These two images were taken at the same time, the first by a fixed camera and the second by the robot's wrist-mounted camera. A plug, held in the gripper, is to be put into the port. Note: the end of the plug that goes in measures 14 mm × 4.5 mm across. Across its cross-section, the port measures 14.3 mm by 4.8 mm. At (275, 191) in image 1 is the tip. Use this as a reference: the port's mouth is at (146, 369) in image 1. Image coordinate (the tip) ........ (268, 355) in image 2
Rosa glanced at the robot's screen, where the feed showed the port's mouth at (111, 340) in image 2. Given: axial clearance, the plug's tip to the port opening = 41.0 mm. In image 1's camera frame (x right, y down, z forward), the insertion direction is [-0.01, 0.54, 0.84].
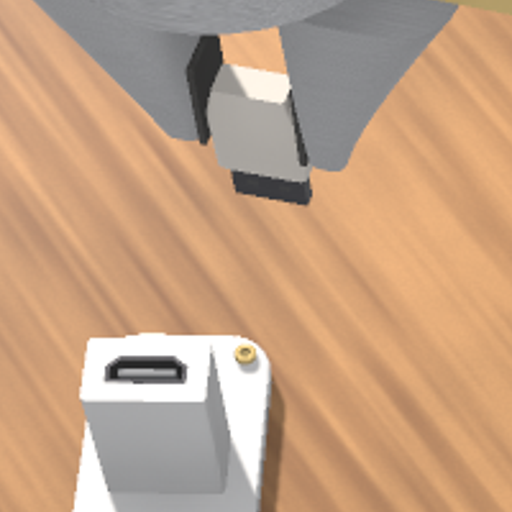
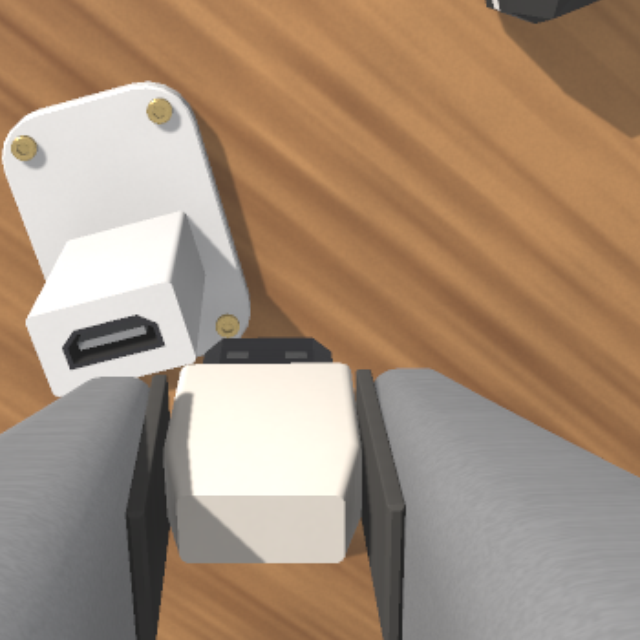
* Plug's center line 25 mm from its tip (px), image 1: (256, 100)
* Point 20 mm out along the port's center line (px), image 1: (131, 309)
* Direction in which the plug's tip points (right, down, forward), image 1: [0.03, 0.54, 0.84]
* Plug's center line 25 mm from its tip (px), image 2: (262, 495)
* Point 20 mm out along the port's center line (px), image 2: (90, 406)
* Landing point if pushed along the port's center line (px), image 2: (262, 227)
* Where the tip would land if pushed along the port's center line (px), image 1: (296, 321)
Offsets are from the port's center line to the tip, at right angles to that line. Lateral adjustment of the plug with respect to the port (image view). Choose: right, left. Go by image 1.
Left
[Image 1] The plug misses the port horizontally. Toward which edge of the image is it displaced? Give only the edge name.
right
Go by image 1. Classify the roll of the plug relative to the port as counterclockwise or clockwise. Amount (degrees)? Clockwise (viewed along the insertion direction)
Clockwise, 14°
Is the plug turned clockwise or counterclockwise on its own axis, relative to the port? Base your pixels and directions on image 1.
Clockwise
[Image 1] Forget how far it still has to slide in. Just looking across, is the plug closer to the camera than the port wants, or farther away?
farther away
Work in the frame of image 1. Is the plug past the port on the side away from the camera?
Yes
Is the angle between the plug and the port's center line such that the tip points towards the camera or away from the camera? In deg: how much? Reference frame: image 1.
Towards, 1°
